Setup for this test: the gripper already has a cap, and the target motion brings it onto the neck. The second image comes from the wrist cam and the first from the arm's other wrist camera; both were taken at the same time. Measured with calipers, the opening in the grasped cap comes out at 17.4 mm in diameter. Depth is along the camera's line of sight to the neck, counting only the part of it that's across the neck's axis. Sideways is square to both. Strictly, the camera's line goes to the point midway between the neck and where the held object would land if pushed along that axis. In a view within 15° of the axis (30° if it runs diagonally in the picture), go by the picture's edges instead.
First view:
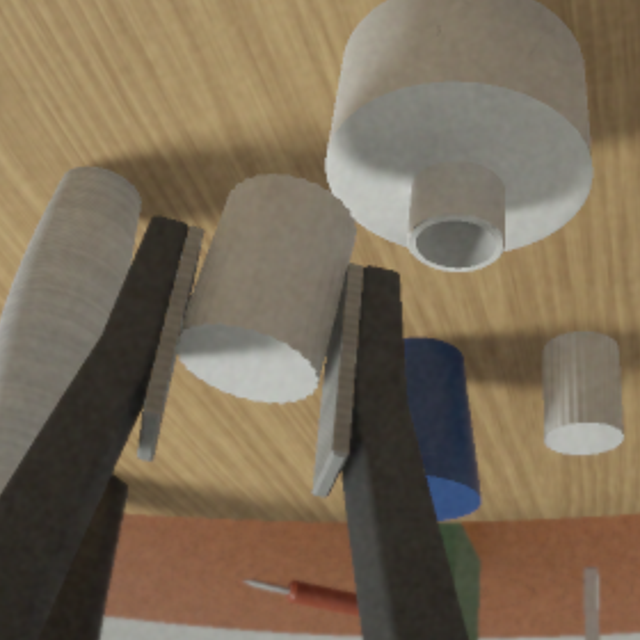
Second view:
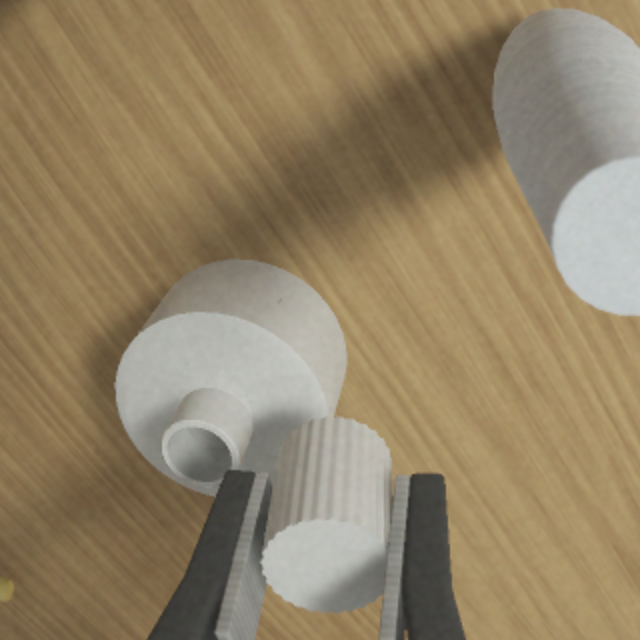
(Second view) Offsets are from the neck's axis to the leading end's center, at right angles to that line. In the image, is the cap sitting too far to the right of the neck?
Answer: Yes
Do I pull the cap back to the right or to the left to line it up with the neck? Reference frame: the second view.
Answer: left
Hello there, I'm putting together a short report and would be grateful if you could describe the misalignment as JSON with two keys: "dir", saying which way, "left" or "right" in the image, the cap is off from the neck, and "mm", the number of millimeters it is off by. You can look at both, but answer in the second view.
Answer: {"dir": "right", "mm": 26}
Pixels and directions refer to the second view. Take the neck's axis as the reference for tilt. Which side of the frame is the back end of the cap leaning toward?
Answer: Right
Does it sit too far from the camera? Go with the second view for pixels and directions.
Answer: No.
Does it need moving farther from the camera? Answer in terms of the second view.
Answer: Yes.
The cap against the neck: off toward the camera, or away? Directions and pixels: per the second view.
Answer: toward the camera
